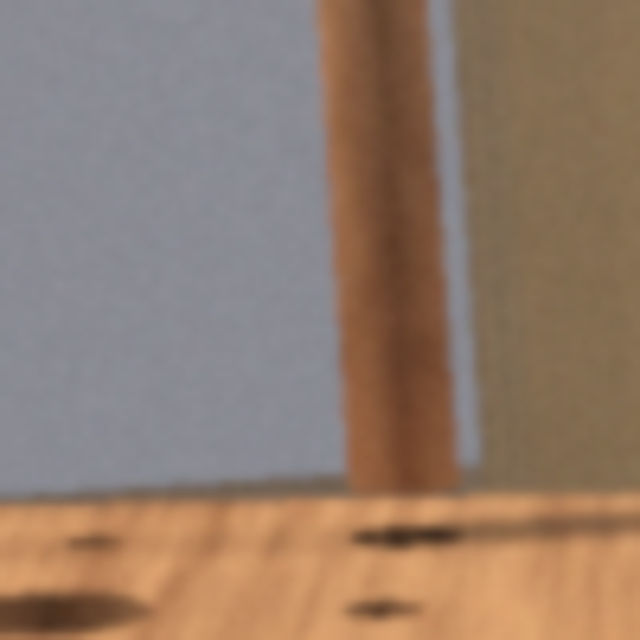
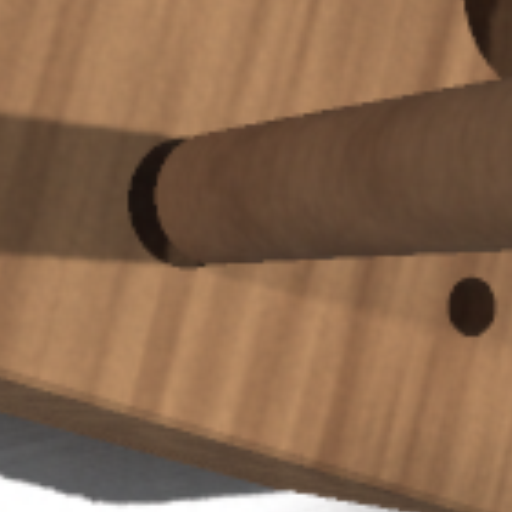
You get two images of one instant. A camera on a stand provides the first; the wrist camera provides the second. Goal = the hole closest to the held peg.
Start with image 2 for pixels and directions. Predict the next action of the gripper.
It's lined up and straight, so push it straight in.
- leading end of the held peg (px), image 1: (404, 485)
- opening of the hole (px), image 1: (407, 536)
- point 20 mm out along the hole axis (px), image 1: (393, 324)
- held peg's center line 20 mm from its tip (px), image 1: (390, 273)
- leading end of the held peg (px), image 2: (215, 198)
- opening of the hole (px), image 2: (187, 203)
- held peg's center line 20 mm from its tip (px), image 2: (350, 182)
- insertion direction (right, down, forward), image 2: [-0.47, -0.09, 0.88]
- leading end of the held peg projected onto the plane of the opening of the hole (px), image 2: (187, 202)
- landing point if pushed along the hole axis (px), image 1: (407, 536)
